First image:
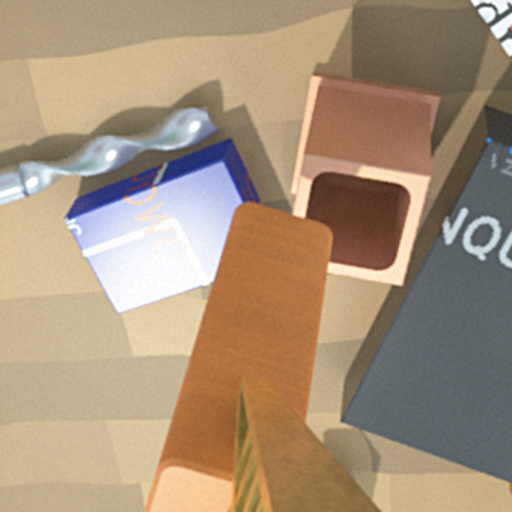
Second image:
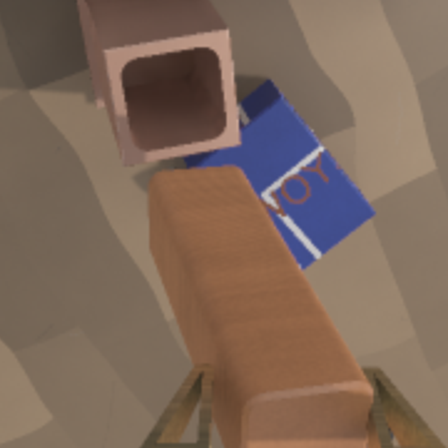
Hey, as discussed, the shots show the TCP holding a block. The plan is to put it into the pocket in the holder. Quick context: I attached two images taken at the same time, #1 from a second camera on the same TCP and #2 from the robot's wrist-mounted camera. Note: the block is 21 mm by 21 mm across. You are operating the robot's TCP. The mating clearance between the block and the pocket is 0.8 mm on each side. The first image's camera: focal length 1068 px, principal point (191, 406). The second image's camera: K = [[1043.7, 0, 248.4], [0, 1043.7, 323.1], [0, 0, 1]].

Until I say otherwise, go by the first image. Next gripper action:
Roll the block 8° counterclockwise, as seen from its rear end. Shift the block 16 mm right and 2 mm to the far side. Then guide it straight in.
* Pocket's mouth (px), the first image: (354, 222)
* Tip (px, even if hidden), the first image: (273, 253)
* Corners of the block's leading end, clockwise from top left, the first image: (241, 200), (332, 228), (304, 303), (218, 277)
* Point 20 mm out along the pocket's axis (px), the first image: (349, 265)
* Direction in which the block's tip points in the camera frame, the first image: [0.17, -0.62, 0.77]
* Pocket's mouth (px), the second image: (175, 100)
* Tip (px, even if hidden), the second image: (195, 210)
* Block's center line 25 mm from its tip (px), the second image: (222, 267)
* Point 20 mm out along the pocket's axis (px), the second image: (191, 135)
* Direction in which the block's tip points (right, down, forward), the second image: [-0.26, -0.54, 0.80]
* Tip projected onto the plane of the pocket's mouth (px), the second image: (177, 165)
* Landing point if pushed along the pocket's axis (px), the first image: (285, 203)
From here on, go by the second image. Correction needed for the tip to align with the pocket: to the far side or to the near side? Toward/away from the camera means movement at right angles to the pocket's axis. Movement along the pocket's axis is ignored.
Near side
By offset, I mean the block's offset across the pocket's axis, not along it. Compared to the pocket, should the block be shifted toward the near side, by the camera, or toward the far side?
Toward the near side, 15 mm.
